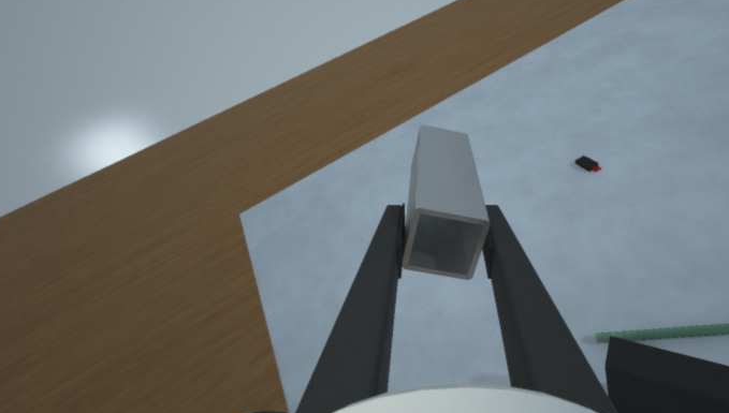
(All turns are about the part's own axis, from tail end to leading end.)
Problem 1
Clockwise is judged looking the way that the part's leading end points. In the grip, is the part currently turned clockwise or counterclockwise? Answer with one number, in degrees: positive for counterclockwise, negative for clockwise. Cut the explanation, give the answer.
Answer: -12.1
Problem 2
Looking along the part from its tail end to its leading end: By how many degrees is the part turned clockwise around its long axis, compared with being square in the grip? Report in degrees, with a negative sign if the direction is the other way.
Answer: 12.1
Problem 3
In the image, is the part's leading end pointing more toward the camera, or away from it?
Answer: Away
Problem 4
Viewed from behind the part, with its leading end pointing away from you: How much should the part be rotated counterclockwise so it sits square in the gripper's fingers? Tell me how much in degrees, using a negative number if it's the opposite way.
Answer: 12.1
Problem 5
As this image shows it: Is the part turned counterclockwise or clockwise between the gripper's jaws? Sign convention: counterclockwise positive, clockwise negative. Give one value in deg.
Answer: -12.1
